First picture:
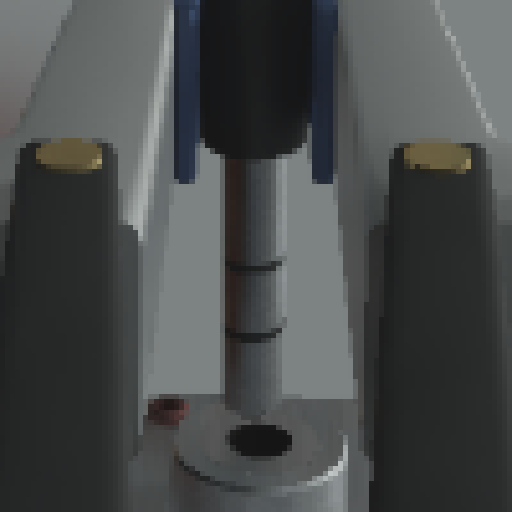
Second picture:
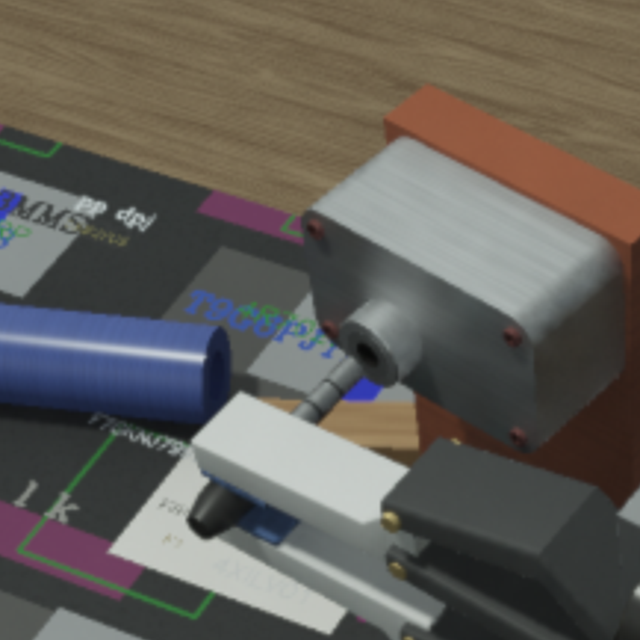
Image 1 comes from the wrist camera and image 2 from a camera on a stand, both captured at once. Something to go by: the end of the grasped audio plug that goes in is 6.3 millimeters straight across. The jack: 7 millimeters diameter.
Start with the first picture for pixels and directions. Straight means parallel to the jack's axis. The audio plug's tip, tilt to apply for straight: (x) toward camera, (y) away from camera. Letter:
x
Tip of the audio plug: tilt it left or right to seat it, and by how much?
Left by 2°
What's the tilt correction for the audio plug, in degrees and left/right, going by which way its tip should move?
2° left
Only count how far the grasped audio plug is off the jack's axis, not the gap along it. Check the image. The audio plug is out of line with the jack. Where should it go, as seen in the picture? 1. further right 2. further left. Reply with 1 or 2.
1
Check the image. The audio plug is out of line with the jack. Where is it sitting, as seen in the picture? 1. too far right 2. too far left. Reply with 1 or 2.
2
